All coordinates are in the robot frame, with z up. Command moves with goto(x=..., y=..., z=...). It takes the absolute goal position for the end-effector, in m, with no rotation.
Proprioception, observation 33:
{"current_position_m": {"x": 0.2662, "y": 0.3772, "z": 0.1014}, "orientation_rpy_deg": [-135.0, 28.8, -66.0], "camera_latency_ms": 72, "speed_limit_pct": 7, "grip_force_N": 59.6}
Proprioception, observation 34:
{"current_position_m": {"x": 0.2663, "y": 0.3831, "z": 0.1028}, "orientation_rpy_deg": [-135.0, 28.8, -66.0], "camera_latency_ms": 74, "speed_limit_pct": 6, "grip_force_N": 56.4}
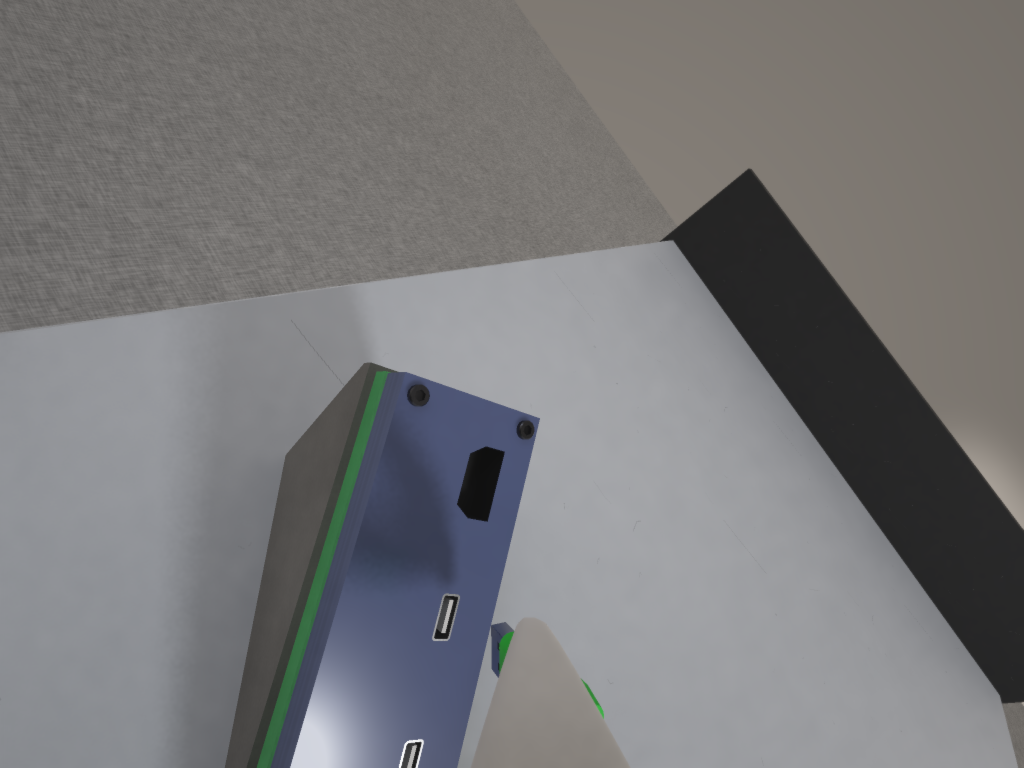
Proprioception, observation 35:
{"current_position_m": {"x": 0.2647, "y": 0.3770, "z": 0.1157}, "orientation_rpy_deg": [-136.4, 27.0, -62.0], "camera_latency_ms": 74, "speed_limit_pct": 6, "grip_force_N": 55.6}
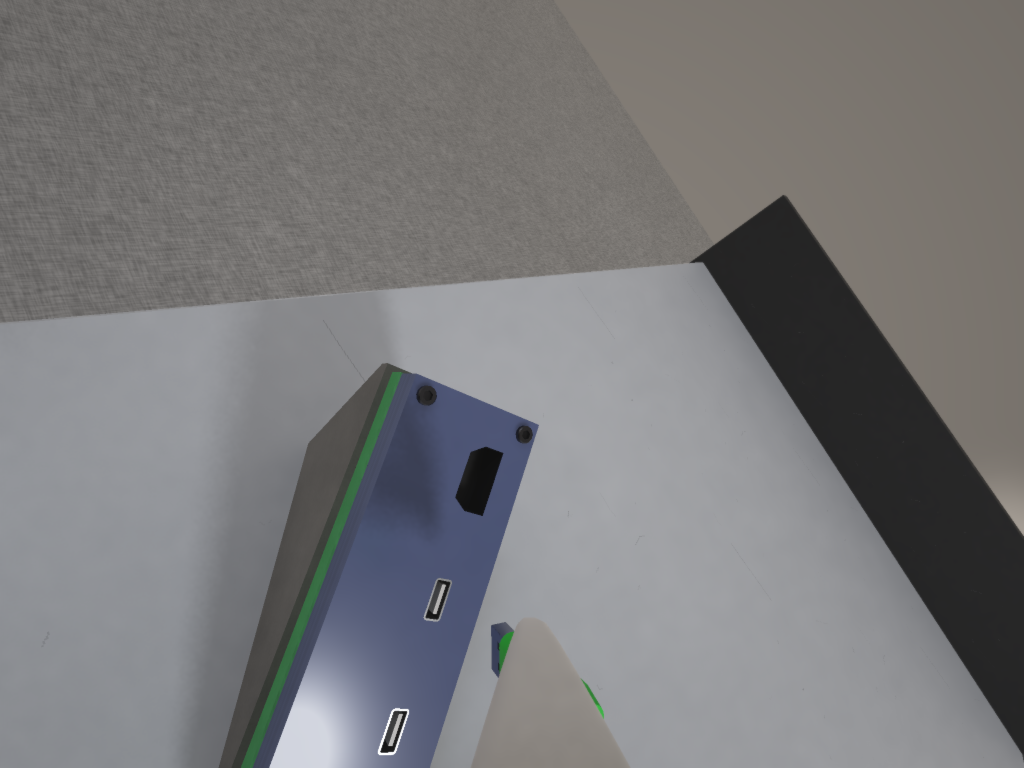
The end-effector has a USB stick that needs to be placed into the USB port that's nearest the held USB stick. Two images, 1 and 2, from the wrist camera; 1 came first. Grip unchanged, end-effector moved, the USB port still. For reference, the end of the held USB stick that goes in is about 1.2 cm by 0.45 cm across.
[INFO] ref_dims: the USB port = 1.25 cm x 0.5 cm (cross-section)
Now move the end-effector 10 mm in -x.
goto(x=0.2547, y=0.3770, z=0.1157)
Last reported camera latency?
74 ms
